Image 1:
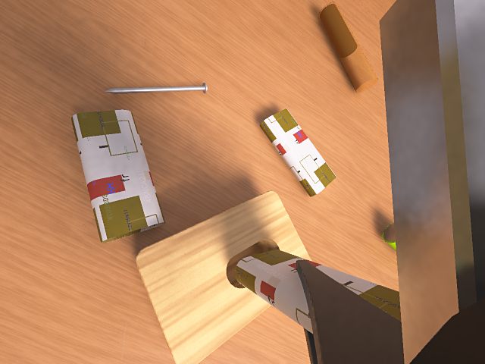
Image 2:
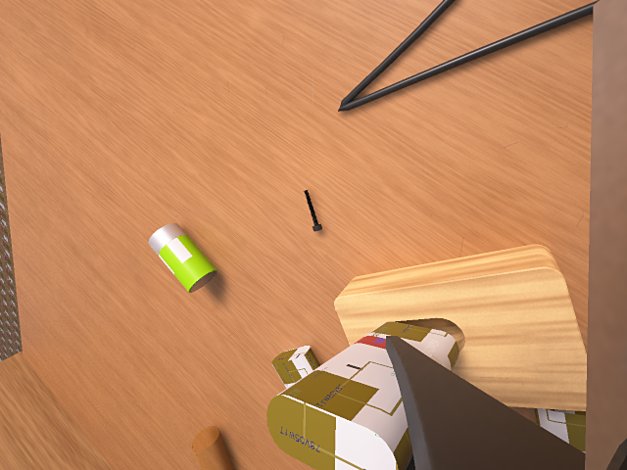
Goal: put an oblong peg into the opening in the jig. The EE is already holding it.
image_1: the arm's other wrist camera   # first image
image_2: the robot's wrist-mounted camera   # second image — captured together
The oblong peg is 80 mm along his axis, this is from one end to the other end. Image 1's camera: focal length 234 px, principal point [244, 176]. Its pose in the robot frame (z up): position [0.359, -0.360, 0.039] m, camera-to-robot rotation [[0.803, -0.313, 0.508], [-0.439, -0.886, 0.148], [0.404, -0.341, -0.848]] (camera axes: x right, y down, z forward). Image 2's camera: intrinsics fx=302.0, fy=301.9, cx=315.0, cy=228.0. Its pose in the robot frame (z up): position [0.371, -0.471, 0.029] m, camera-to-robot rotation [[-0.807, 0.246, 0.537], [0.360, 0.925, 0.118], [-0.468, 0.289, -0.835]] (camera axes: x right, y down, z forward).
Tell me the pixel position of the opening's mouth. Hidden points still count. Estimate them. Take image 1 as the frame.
[255, 262]
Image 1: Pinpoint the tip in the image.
[261, 265]
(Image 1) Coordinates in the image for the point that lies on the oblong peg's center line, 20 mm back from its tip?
[283, 276]
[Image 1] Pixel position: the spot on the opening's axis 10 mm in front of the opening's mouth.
[262, 261]
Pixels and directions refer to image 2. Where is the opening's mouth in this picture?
[419, 337]
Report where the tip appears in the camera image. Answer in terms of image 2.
[415, 342]
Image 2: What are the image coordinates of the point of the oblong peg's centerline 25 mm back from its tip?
[398, 361]
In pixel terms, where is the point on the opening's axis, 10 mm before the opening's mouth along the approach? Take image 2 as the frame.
[415, 350]
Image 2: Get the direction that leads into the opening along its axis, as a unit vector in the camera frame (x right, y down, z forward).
[0.47, -0.29, 0.84]
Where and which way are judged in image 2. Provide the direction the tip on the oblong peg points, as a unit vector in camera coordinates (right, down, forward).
[0.55, 0.02, 0.83]
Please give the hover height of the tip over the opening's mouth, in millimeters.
7.1
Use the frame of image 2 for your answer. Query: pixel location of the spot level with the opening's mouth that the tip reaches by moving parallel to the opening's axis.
[418, 333]
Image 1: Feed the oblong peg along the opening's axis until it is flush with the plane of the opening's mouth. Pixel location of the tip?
[256, 266]
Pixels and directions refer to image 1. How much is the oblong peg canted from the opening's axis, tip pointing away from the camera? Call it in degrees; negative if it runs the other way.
-7.6
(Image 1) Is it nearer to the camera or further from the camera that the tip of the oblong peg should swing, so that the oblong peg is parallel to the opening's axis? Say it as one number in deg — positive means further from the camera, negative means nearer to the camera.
7.6
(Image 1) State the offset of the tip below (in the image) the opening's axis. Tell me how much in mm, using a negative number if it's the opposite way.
2.4
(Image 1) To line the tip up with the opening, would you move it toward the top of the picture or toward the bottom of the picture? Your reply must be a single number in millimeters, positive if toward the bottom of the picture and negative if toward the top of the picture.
-2.4
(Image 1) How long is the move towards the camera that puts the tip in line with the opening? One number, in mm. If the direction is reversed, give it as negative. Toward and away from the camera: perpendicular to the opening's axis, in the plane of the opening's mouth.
0.5
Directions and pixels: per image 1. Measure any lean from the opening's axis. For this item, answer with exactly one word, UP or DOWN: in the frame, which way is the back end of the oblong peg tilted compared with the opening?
DOWN
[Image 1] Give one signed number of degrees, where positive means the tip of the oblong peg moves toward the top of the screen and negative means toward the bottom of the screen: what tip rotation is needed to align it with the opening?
-16.7
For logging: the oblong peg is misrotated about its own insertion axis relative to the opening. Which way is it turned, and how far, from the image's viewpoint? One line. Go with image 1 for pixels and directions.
clockwise 15.2 degrees
